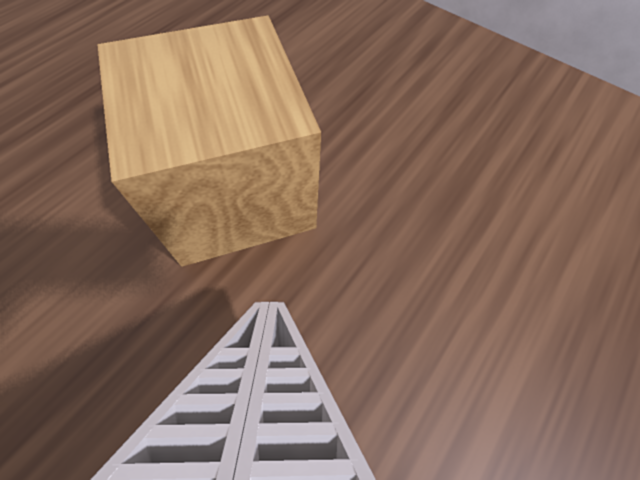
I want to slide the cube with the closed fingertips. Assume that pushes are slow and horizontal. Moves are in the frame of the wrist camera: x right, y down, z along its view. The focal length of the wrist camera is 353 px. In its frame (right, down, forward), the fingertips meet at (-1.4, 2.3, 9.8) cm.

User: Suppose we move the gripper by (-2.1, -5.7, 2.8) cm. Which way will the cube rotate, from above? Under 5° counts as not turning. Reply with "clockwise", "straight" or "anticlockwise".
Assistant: straight

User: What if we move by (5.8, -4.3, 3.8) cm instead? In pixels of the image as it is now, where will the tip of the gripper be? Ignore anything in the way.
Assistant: (433, 187)

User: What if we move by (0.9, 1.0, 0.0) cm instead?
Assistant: (301, 359)

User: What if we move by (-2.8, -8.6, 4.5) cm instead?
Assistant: (217, 83)

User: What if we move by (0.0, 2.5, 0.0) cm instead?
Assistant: (270, 412)
